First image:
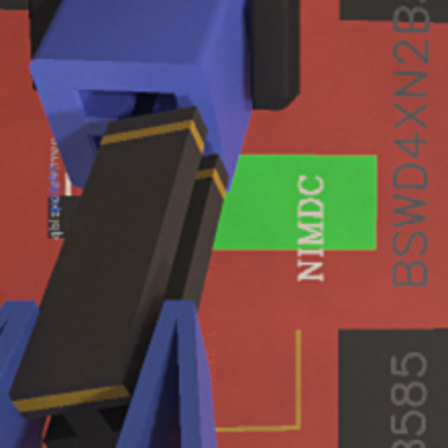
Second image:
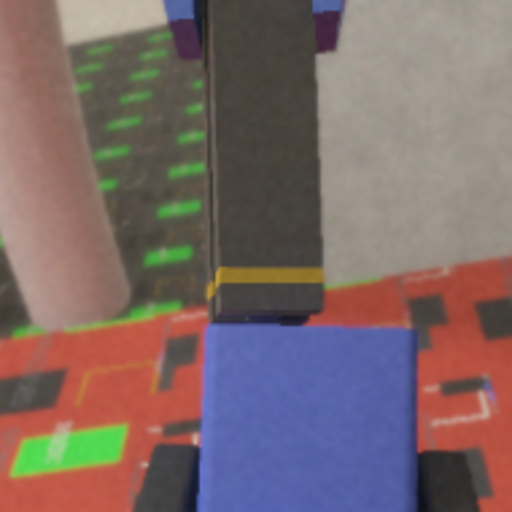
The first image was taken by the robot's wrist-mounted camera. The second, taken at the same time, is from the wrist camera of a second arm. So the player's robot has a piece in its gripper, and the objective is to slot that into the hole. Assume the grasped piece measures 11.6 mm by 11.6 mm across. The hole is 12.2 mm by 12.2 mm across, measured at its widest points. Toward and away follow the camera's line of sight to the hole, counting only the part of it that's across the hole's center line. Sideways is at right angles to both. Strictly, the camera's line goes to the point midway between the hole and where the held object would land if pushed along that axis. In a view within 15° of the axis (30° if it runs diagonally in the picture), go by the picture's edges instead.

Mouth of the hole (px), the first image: [134, 130]
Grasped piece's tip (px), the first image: [170, 150]
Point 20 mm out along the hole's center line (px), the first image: [91, 242]
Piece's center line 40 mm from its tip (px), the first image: [97, 391]
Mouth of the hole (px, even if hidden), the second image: [311, 347]
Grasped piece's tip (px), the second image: [264, 318]
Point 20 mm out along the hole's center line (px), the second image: [315, 180]
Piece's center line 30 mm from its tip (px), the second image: [256, 65]
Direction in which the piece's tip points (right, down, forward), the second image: [0.03, 1.00, -0.06]
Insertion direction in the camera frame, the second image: [-0.03, 0.99, -0.13]
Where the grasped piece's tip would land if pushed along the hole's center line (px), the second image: [263, 346]
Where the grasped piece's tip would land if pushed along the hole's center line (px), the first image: [176, 132]
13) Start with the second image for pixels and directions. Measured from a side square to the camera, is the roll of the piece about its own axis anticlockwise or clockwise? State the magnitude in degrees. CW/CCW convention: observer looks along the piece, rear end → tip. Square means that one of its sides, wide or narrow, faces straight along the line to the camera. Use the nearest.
Anticlockwise, 10 degrees
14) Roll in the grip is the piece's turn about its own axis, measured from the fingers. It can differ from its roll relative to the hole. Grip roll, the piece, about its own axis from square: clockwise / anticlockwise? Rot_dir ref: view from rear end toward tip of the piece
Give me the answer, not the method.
Anticlockwise
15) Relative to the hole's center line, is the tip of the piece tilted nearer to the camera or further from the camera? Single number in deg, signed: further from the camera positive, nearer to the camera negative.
4
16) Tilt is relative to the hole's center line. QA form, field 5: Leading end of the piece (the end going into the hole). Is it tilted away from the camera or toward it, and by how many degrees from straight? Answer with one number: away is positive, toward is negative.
4°
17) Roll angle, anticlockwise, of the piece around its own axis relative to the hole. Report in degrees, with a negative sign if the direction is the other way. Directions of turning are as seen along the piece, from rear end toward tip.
12
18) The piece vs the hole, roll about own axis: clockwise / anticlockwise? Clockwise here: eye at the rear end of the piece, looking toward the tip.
Anticlockwise
